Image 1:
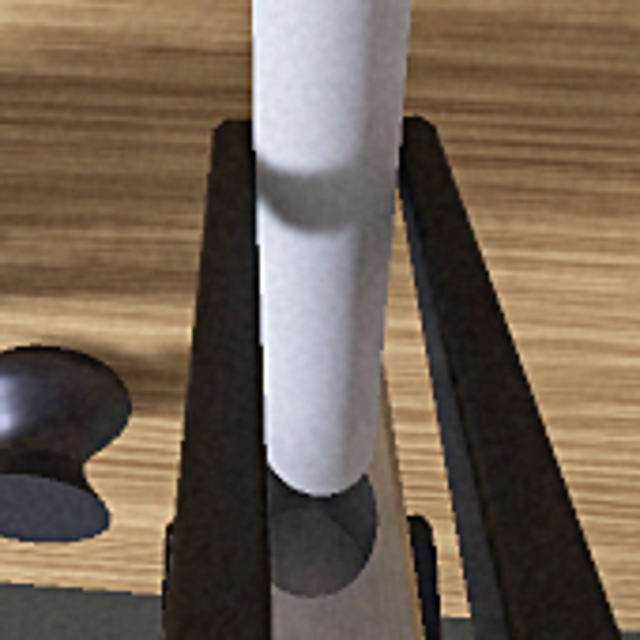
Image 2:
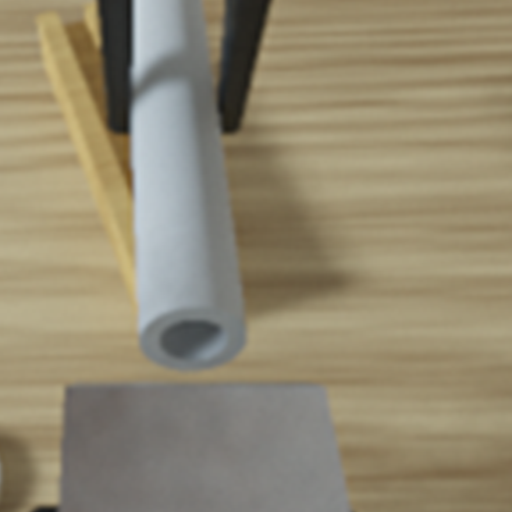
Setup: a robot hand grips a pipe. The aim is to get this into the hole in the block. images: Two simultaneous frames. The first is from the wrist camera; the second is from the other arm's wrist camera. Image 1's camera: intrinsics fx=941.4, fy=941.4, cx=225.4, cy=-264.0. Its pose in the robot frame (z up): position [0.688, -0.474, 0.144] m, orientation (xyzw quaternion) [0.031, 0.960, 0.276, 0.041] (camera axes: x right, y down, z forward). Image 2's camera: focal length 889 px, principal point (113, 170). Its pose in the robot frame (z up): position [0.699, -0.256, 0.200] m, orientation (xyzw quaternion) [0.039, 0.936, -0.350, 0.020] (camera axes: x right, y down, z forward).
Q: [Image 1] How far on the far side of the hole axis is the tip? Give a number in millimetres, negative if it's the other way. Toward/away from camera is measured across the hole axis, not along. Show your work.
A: Image 1: tip at (317, 427), hole at (306, 508)
Image 2: tip at (193, 340), hole at (192, 444)
Let g be the gap along the axis, d the offset away from image 1's camera, and s the offset to the right in image 1
s ≈ 1.1 mm
In image 1 it looks 8.9 mm out along the axis: 0.41 g + 0.91 d - 0.01 s = 8.9
In image 2 it looks 14.8 mm out along the axis: 0.87 g - 0.49 d + 0.01 s = 14.8
Solving: g = 18.0 mm, d = 1.7 mm
=> 1.7
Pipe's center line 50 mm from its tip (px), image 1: (325, 181)
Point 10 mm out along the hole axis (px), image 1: (307, 471)
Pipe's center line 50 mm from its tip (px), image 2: (175, 122)
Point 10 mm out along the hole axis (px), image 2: (188, 380)
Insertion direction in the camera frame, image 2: [0.00, 0.69, -0.73]
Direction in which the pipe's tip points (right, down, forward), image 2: [0.00, 0.69, -0.73]
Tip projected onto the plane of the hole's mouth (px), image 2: (201, 450)
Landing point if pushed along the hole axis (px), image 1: (314, 496)
